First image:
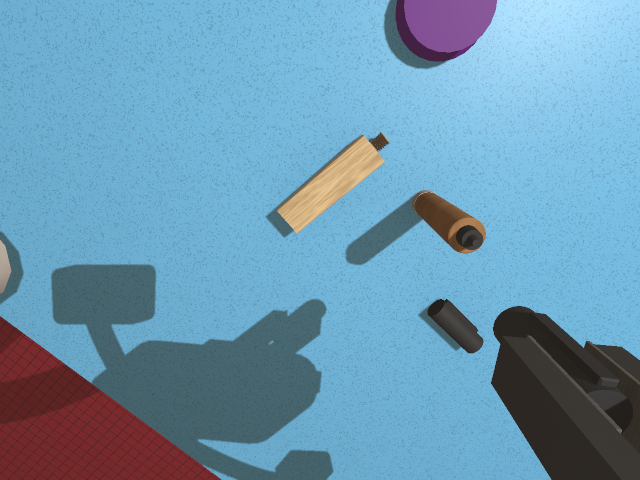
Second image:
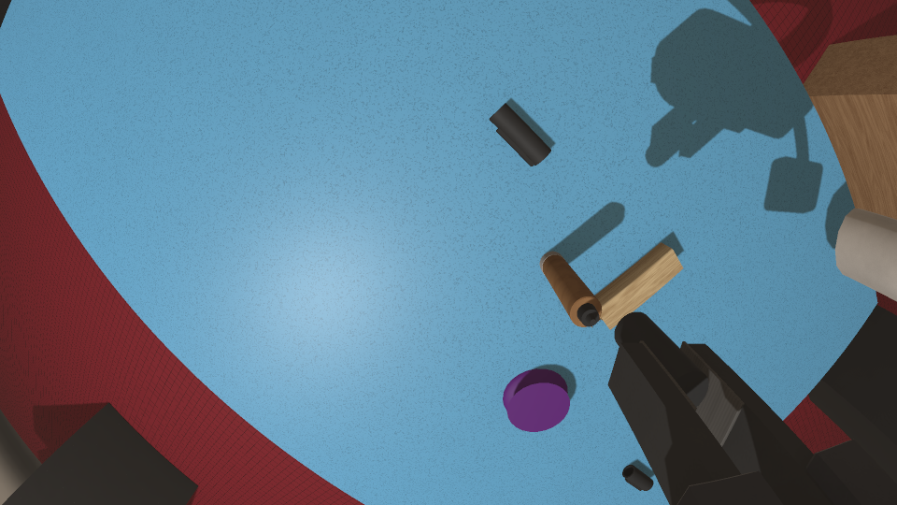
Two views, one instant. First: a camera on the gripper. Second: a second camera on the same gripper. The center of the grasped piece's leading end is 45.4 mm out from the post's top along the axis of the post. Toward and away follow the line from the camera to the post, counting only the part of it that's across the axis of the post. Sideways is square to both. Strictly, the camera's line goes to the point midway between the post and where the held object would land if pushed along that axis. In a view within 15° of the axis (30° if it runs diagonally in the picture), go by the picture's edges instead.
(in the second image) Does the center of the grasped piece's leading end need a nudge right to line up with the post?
no
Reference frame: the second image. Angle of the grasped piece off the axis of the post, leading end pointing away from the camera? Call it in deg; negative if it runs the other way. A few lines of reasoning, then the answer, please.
If it were straight, the grasped piece would be seen about 37° from end-on
It's seen about 36° from end-on
Its rear end leans 37 - 36 = 1° closer to the camera, so its leading end points farther from the camera
So: +1
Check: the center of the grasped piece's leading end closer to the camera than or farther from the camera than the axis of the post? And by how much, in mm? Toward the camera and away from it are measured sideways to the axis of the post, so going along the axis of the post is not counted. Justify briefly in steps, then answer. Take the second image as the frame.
The second image: leading end at (632, 330), post at (593, 322)
The first image: leading end at (515, 326), post at (476, 243)
Let g be the gap along the axis, d the offset away from the second image's camera, and s the offset to the right in the second image
s ≈ 11.9 mm
In the second image it looks 12.1 mm out along the axis: 0.53 g + 0.85 d - 0.05 s = 12.1
In the first image it looks 29.5 mm out along the axis: 0.44 g - 0.88 d - 0.18 s = 29.5
Solving: g = 45.3 mm, d = -13.3 mm
So: closer, 13.3 mm
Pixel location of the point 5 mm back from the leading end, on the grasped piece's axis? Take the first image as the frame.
(522, 333)
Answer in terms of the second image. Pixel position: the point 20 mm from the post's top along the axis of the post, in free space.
(605, 340)
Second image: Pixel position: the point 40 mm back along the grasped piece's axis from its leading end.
(679, 385)
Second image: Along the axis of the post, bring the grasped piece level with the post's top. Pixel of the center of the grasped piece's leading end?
(597, 289)
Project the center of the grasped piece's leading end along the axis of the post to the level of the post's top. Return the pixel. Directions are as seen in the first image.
(471, 279)
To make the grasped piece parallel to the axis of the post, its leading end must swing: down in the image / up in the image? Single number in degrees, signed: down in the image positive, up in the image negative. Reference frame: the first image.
+1
